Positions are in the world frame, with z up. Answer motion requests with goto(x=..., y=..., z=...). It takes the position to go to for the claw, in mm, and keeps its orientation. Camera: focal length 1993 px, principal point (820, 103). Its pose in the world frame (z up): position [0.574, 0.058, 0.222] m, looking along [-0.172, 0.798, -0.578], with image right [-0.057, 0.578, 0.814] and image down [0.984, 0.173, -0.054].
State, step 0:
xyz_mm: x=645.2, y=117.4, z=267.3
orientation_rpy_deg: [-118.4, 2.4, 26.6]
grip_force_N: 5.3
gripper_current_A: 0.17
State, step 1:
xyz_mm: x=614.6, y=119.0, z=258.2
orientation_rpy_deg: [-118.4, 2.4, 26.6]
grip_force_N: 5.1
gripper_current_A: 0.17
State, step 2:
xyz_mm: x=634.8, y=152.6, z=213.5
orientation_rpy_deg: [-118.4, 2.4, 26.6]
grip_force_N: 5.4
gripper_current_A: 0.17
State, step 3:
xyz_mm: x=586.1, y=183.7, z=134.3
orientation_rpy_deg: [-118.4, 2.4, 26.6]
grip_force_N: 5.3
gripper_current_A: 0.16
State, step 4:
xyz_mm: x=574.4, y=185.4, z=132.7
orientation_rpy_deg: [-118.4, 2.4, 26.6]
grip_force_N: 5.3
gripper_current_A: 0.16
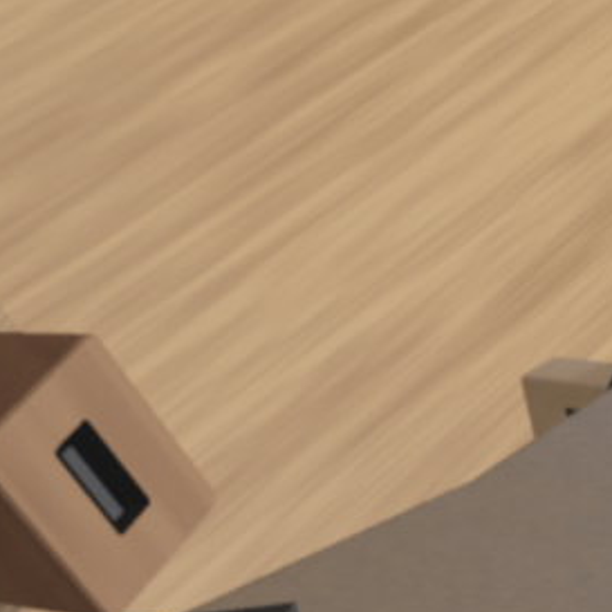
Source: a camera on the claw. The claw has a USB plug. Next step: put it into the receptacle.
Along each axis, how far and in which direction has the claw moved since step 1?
x=-40.2, y=66.4, z=-125.5
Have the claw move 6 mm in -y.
goto(x=574.4, y=179.4, z=132.7)
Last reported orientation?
[-118.4, 2.4, 26.6]
